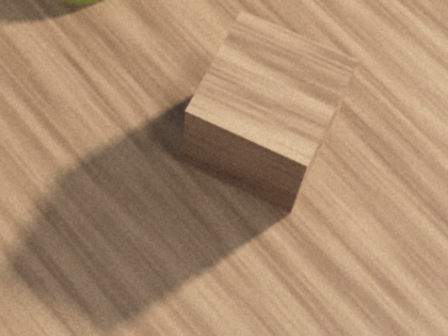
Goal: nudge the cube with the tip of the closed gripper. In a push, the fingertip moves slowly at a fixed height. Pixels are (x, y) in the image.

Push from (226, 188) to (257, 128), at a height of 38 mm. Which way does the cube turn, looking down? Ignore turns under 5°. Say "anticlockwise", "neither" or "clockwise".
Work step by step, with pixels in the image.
In the image, it goes mostly up.
The center of mass is at (266, 114). Projected to the push's height, it's at (269, 102).
The push's line passes through the center of mass.
Pushing up, through the center of mass, slides it with almost no turn.
Answer: neither
